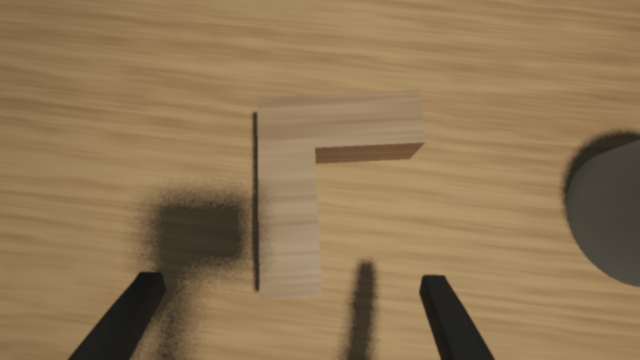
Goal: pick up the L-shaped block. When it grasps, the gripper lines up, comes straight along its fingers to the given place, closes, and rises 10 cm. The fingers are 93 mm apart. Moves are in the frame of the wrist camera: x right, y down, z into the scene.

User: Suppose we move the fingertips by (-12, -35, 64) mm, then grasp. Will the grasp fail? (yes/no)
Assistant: no
